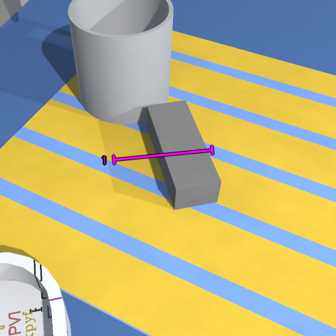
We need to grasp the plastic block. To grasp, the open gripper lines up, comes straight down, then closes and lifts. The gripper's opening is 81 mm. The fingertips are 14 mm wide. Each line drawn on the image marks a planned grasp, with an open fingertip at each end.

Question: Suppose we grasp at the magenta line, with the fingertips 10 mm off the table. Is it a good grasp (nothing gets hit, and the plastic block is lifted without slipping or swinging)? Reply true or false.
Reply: true
